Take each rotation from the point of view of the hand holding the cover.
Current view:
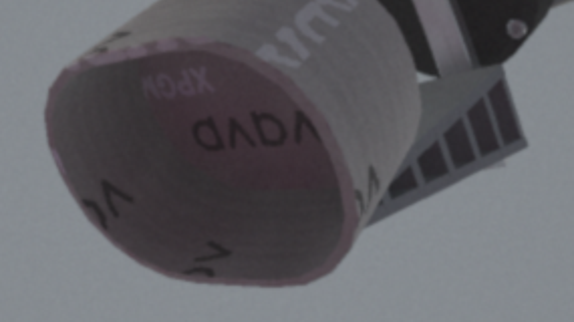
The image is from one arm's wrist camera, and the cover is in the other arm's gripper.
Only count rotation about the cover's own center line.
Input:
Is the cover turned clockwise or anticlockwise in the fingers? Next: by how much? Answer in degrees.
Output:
anticlockwise, 8.4°
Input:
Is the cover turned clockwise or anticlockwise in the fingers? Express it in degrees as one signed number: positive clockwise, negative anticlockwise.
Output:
-8.4
